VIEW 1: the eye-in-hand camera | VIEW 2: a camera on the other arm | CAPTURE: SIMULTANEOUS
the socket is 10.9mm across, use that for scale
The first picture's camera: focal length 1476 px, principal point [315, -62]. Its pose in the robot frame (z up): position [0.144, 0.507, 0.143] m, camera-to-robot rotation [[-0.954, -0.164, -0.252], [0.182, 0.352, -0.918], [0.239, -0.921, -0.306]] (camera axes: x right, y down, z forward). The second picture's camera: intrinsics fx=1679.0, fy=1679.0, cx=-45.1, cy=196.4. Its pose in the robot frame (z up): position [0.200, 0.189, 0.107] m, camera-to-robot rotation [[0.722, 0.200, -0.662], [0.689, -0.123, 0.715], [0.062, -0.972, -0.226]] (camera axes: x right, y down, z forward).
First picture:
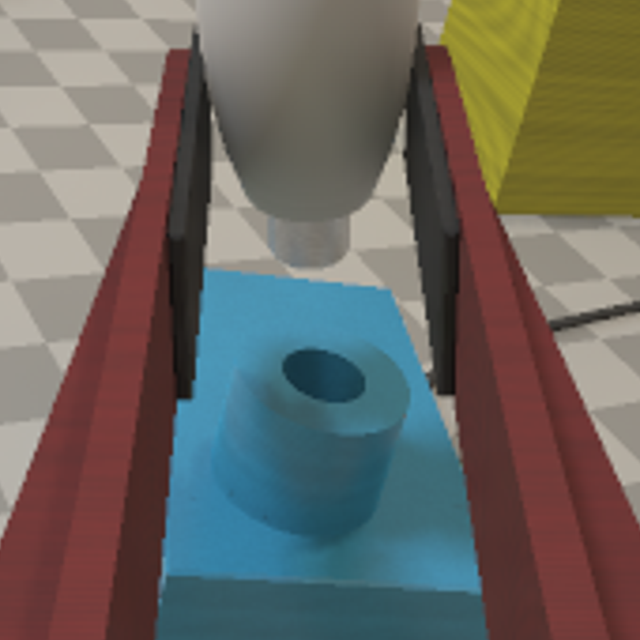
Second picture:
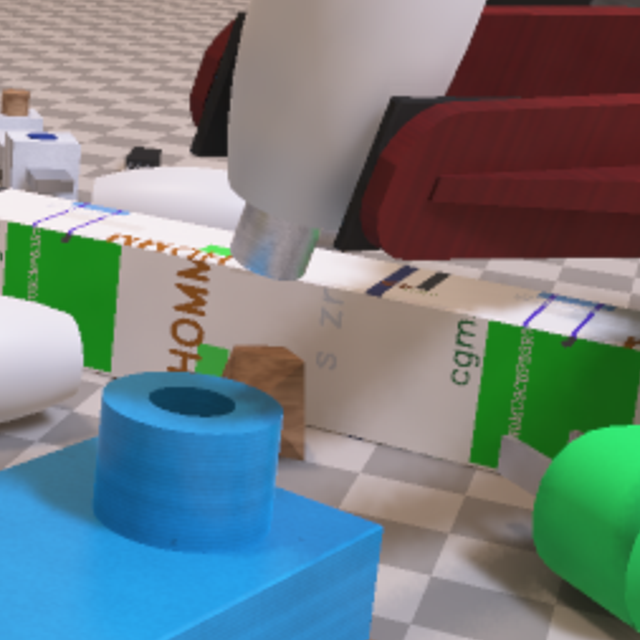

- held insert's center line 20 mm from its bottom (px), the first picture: [308, 98]
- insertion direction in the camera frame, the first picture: [-0.24, 0.92, 0.31]
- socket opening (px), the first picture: [324, 375]

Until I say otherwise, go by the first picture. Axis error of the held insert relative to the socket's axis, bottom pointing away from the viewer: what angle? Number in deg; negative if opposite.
7

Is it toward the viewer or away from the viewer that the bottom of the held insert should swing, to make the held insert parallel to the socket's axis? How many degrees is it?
7 deg toward
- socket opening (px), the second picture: [192, 401]

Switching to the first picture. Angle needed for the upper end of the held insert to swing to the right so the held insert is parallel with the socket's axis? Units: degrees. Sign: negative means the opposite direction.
13

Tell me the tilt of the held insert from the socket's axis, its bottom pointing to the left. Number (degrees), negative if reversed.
-13
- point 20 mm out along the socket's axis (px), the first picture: [363, 238]

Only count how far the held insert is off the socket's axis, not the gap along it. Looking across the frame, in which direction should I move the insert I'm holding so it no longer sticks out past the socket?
To the right.
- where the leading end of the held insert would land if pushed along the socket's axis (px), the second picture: [249, 413]
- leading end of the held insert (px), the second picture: [266, 262]
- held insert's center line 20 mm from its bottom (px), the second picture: [323, 111]
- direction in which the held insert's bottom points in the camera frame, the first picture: [0.01, 0.92, 0.38]
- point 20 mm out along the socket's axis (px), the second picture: [207, 246]
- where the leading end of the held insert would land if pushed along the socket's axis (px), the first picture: [272, 381]

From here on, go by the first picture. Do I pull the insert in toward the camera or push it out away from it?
Push it out away from the camera, 5 mm.
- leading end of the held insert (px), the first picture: [309, 247]

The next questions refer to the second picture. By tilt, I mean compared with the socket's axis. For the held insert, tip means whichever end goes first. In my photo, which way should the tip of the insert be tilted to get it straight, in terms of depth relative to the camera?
Toward the camera
